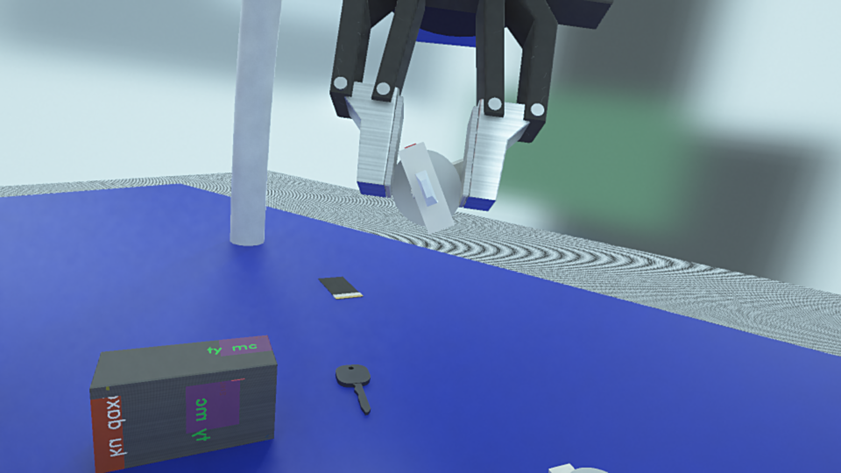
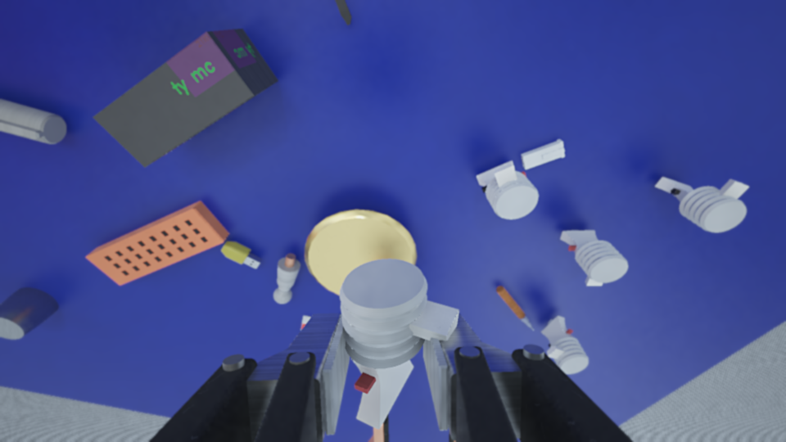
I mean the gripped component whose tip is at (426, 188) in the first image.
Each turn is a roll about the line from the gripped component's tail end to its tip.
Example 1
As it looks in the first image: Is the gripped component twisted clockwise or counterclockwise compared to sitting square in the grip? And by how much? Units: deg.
Counterclockwise, 28 deg
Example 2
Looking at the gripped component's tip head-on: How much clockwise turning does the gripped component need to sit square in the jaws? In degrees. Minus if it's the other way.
+28
